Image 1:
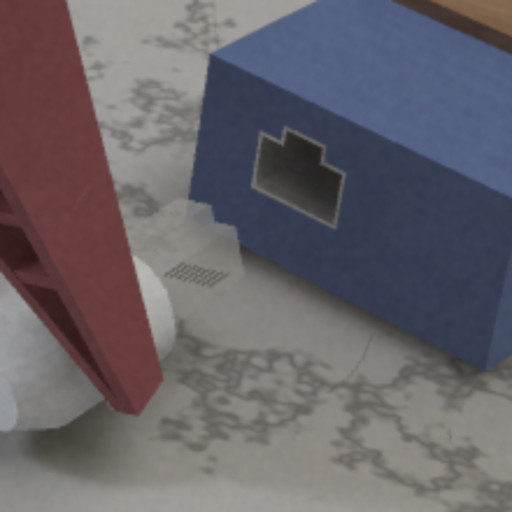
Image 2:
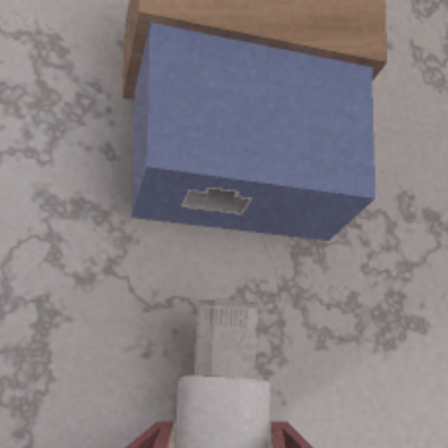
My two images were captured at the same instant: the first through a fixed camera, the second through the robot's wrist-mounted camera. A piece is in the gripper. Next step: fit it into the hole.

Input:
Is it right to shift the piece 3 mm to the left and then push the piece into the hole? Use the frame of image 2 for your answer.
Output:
No. Tilt the piece's rear end 3 degrees to the right and 7 degrees nearer to the camera, pivoting on its tip. Turn it 16 degrees clockwise, as seen from its rear end. Then make that move, and guide it straight in.
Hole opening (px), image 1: (297, 179)
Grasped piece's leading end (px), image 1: (204, 241)
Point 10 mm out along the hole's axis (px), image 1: (246, 207)
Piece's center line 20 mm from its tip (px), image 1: (89, 318)
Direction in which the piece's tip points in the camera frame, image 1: [0.75, -0.47, 0.48]
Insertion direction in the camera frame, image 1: [0.74, -0.38, 0.56]
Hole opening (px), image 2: (216, 202)
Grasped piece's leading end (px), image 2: (228, 303)
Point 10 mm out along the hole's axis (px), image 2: (215, 249)
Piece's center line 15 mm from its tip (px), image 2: (224, 379)
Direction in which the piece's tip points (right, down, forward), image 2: [0.05, -1.00, 0.04]
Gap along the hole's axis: 21 mm
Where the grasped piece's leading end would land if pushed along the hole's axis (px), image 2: (229, 202)
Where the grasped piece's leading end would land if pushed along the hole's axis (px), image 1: (315, 181)

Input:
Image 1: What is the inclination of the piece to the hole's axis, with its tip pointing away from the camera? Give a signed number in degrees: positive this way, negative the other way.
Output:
-6
